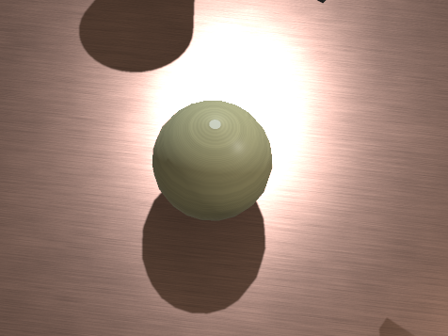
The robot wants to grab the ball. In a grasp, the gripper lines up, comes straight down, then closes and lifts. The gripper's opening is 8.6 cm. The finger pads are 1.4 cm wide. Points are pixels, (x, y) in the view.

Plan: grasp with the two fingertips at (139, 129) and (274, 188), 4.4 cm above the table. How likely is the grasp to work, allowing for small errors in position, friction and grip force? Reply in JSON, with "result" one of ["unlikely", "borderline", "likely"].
{"result": "borderline"}
